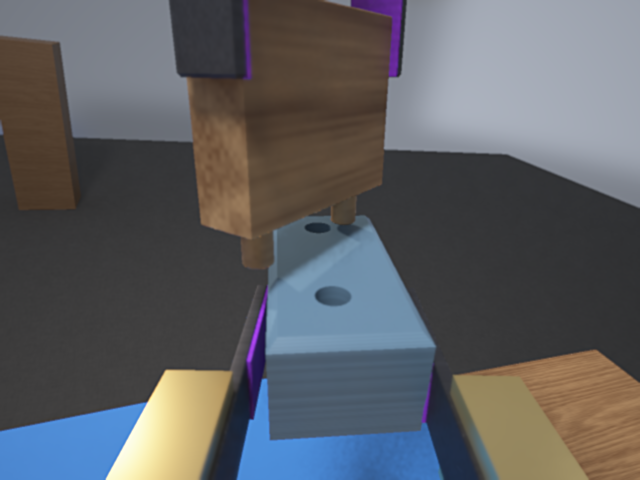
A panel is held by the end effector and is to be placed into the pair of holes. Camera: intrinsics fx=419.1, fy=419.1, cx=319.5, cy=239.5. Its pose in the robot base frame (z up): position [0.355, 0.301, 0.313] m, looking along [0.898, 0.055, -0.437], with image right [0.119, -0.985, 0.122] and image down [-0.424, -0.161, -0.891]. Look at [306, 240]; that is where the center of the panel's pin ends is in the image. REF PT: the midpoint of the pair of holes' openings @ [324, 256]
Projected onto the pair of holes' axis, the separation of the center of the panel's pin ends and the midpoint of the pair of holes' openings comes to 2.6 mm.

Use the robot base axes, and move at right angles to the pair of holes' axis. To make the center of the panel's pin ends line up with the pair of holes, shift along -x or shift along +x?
-x
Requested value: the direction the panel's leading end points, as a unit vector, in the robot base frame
[-0.06, -0.12, -0.99]
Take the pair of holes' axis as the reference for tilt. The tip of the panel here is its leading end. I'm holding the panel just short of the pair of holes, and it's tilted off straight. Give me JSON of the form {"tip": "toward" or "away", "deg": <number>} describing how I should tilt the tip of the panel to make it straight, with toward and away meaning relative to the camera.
{"tip": "away", "deg": 4}
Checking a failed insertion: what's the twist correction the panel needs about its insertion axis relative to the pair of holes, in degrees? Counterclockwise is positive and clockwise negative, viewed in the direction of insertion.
41°
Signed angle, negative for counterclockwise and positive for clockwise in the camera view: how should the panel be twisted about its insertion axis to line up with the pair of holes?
-41°
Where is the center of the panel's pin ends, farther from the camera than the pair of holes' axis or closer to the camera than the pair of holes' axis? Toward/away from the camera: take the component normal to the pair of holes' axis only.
farther
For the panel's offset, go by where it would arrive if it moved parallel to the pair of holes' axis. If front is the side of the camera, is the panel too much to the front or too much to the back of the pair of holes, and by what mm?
Too much to the back, 6 mm.
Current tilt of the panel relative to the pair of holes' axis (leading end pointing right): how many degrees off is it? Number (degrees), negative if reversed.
+1
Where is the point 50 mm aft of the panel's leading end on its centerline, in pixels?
[305, 60]
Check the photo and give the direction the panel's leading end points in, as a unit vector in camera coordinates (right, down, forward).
[-0.01, 0.93, 0.37]
